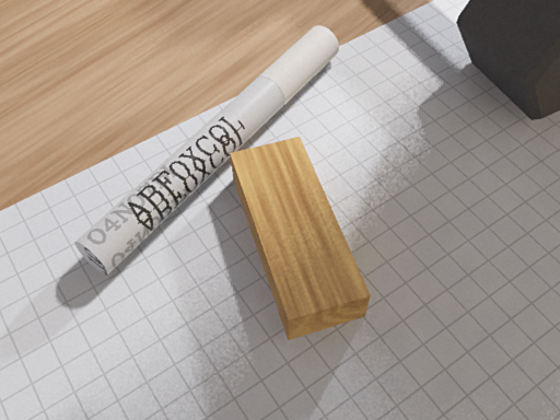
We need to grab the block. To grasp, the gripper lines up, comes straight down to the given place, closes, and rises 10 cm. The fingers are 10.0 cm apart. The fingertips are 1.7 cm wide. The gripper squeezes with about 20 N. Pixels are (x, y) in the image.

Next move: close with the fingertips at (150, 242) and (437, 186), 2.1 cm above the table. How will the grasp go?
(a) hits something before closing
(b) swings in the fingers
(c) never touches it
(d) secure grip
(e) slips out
c
